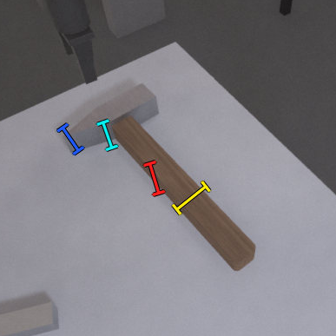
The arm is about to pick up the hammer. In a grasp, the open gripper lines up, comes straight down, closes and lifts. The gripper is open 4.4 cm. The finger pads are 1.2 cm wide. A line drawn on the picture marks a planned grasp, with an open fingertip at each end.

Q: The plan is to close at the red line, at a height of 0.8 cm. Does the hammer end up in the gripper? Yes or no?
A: No
